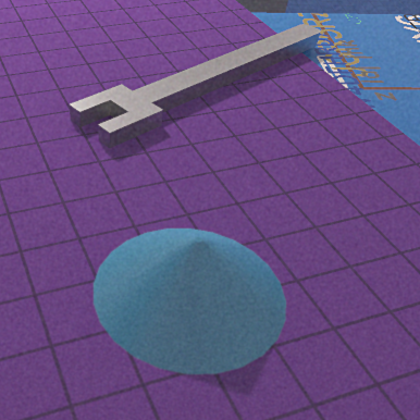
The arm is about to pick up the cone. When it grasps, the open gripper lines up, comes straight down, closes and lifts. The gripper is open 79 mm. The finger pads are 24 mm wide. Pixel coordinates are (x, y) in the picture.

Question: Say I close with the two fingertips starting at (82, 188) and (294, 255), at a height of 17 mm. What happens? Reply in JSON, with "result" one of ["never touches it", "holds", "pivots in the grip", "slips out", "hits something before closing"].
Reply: {"result": "slips out"}
